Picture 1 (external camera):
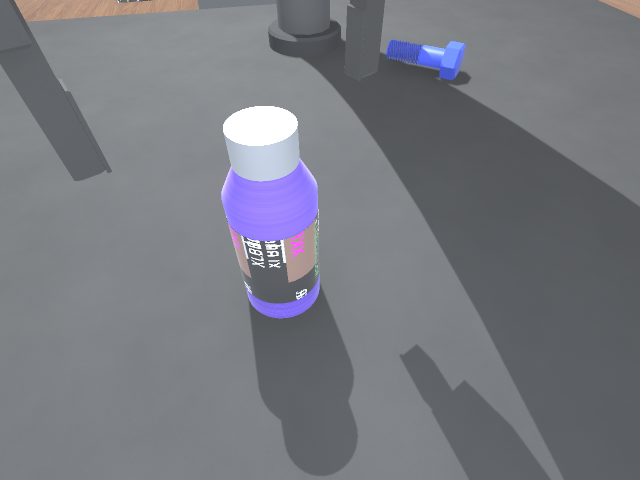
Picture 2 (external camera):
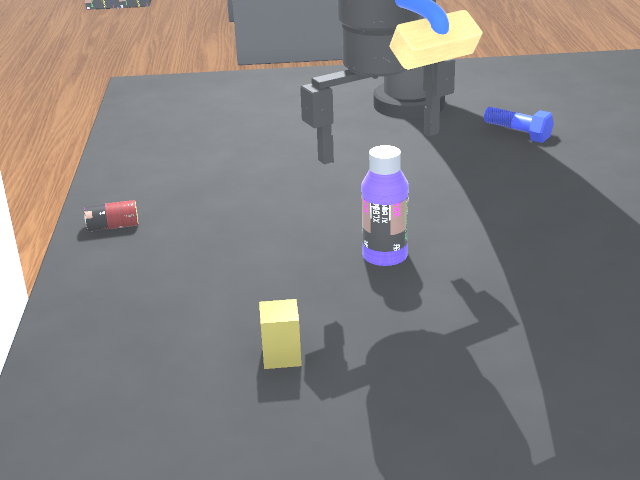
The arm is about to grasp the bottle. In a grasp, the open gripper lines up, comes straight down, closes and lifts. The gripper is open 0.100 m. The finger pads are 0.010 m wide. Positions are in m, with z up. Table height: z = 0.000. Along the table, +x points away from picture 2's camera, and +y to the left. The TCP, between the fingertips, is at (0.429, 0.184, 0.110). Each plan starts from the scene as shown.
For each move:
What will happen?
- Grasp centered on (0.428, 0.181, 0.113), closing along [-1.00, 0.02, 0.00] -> The fingers miss it, and close on air.
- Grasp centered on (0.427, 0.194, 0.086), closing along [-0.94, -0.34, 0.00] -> It slips out as the fingers close.
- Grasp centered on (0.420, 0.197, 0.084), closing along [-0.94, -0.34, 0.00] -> It slips out as the fingers close.
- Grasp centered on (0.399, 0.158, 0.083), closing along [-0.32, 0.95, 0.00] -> The fingers miss it, and close on air.
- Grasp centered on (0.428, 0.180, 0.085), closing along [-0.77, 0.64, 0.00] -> It's held firmly, and lifts cleanly.
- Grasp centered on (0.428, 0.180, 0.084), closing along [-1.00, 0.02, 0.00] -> It's held firmly, and lifts cleanly.
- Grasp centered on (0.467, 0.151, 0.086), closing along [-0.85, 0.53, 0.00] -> A finger hits the bottle on the way in.
